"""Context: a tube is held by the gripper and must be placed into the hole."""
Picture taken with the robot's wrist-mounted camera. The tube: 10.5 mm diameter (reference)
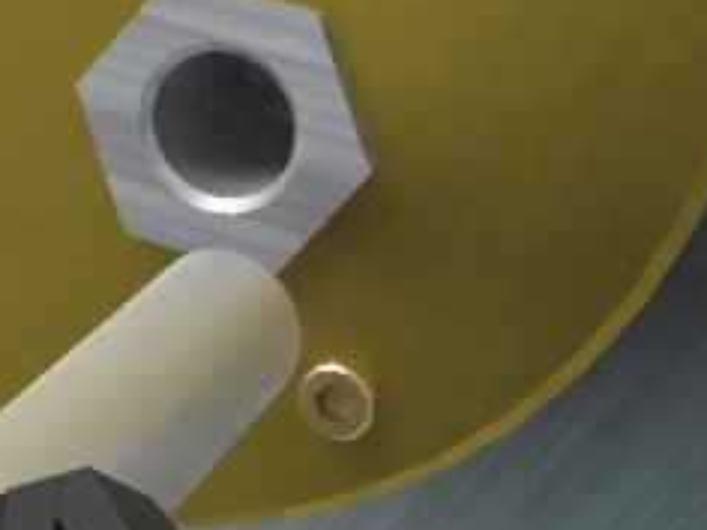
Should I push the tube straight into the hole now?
No. Move the tube 5.3 mm left and 9.2 mm up in the image. Then slide it straight in.
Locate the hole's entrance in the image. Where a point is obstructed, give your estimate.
[219, 127]
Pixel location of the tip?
[224, 327]
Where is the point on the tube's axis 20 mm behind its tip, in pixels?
[108, 441]
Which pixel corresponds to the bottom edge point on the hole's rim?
[218, 201]
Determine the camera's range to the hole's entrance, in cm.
16.7 cm
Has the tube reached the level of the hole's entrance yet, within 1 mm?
no
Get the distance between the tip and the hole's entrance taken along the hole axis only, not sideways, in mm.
13.6 mm
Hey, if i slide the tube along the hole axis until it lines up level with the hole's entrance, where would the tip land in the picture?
[288, 264]
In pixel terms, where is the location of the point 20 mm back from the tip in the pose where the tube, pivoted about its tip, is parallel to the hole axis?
[108, 441]
